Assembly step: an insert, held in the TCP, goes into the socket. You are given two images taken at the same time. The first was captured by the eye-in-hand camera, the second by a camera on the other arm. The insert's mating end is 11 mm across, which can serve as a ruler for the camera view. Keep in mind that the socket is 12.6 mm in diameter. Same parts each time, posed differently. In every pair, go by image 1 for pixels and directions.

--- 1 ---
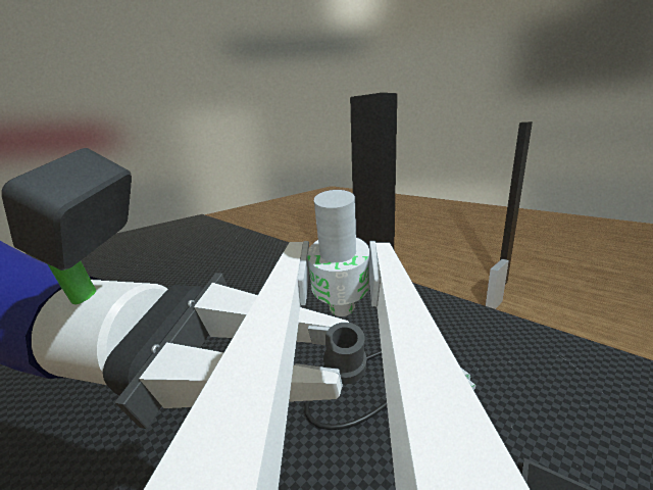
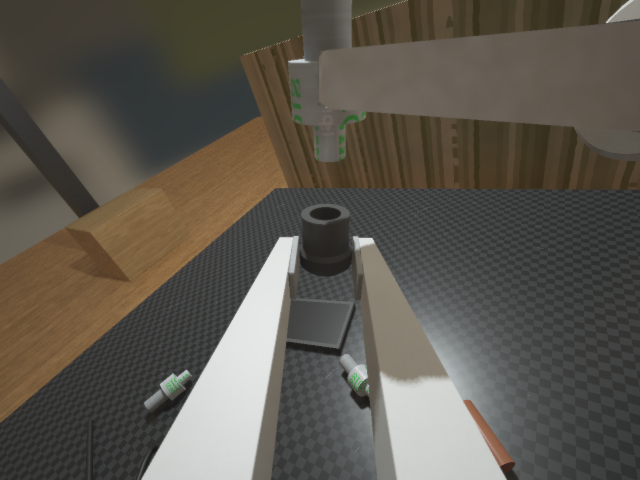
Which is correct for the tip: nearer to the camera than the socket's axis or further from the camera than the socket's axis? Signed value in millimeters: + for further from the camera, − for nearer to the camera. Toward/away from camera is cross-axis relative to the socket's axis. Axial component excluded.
-2
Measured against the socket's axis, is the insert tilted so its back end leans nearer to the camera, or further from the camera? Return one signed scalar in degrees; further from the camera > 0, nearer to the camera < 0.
2
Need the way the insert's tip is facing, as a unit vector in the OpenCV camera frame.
[0.08, 0.83, 0.55]

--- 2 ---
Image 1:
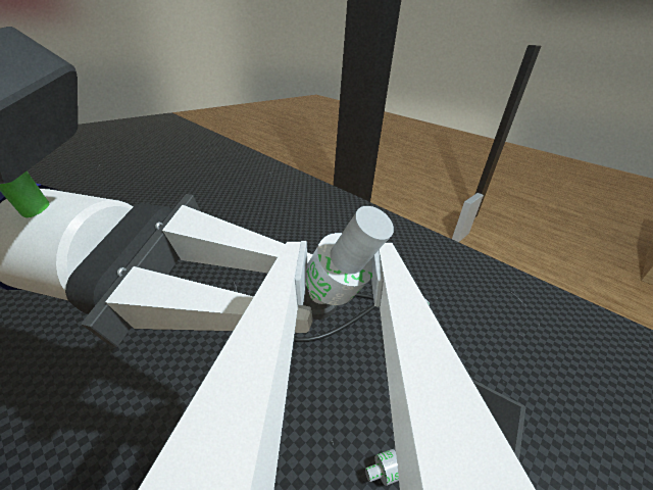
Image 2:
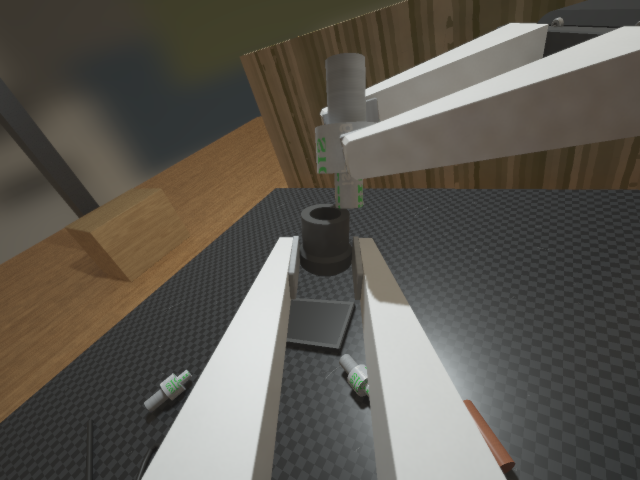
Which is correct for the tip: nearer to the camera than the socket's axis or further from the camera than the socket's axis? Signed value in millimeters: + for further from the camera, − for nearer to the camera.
-10
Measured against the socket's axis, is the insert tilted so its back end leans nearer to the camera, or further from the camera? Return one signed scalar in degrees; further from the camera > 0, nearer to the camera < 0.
-1
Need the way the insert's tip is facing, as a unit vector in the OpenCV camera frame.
[-0.37, 0.56, 0.74]
